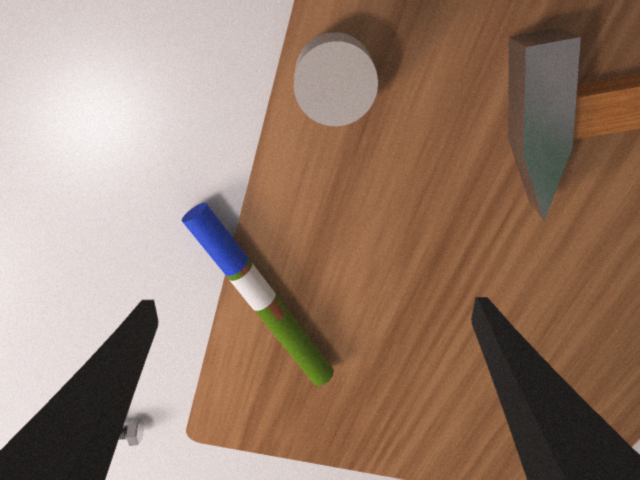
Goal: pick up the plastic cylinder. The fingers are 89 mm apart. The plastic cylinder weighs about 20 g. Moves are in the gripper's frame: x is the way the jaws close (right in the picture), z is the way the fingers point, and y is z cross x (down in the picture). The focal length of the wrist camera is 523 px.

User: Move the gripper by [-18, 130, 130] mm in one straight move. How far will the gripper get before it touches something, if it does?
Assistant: All the way

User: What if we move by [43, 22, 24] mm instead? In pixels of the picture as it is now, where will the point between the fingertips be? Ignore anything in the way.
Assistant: [440, 313]

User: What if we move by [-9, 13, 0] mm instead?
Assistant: [283, 343]
